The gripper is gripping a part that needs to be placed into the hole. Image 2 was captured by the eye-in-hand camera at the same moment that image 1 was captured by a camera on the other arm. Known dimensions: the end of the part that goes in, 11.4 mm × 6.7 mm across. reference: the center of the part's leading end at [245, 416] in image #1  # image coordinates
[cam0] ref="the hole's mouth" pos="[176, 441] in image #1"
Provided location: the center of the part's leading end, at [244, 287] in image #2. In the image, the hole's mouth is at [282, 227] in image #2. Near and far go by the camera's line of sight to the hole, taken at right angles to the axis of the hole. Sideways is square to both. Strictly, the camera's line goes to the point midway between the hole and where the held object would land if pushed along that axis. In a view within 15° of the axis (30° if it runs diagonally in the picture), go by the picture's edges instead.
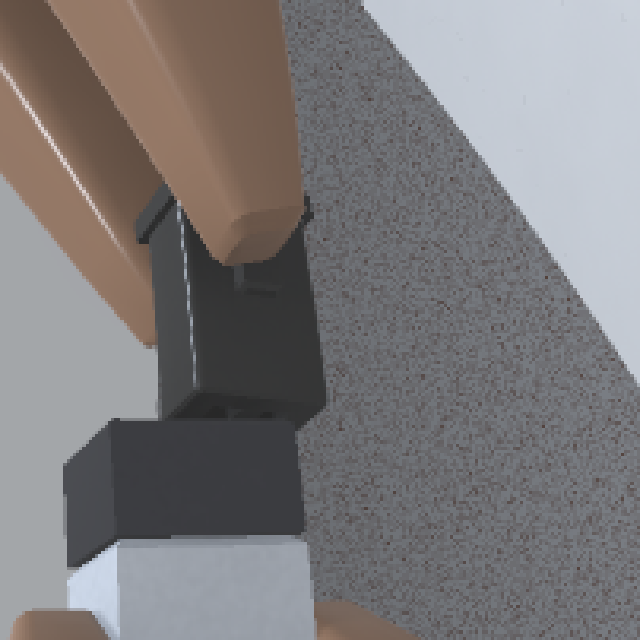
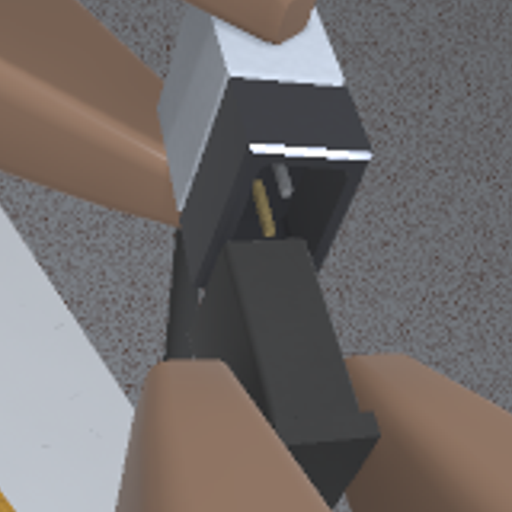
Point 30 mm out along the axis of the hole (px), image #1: [134, 96]
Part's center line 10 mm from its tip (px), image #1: [233, 299]
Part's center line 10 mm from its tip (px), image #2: [274, 393]
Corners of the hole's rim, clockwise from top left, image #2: [262, 163], [351, 170], [299, 285], [214, 280]
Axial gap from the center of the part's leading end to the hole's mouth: 1.4 mm
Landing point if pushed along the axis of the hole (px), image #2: [242, 274]
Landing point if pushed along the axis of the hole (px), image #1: [247, 434]
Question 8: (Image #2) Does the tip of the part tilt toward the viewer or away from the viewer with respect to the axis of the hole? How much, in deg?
6° toward
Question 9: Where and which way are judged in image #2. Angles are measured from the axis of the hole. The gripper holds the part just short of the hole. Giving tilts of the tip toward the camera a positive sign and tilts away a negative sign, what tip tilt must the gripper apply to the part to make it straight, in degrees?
-6°
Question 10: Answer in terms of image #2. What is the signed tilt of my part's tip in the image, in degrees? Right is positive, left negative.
-2°
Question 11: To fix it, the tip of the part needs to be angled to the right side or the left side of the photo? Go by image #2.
It needs to be angled to the right side.
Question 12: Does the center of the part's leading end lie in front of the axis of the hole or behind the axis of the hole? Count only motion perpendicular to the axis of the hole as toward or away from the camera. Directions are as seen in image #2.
Behind
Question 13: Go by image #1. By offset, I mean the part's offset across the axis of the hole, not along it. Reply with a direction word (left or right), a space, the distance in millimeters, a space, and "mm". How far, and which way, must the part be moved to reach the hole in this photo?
left 5.3 mm
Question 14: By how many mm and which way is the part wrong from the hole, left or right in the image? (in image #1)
5.3 mm right
